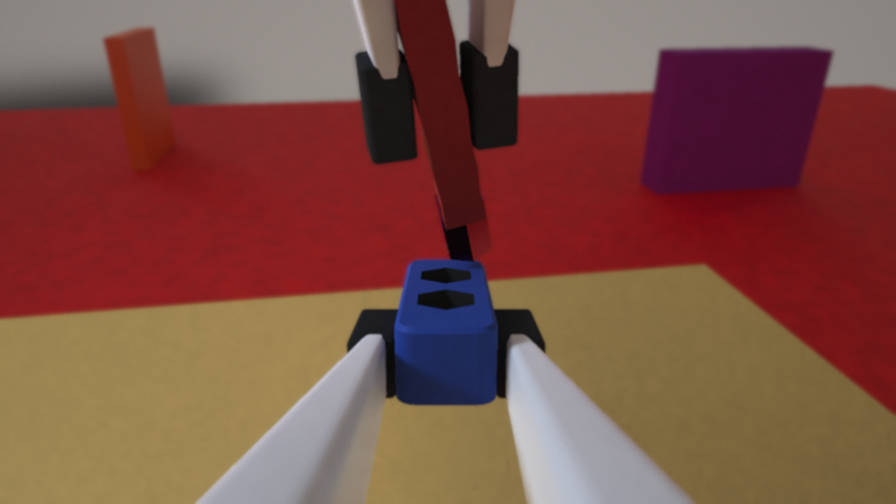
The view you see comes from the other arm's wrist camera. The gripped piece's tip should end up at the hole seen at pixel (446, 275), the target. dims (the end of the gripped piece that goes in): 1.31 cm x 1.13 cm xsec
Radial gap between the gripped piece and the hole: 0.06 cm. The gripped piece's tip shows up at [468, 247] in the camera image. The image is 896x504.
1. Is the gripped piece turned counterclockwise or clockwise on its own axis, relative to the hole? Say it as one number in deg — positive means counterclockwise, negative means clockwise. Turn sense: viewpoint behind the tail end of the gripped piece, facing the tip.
8
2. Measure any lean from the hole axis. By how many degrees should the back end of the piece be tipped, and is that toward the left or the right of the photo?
10°, toward the right.
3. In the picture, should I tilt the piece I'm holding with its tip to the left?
Yes
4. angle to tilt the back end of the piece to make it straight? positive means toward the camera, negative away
-27°
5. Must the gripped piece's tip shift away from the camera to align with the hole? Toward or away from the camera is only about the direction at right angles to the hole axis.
no
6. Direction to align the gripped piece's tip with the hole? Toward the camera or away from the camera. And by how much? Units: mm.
toward, 10.0 mm
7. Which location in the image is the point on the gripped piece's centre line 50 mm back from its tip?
[431, 69]
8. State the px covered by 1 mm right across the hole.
4.0
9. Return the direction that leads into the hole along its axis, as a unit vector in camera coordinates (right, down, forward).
[0.00, 0.97, 0.24]
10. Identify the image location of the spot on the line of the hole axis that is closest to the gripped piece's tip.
[446, 256]
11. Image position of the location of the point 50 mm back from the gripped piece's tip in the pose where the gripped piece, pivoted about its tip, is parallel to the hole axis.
[470, 48]
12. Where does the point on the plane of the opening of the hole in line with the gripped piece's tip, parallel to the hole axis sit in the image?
[468, 264]
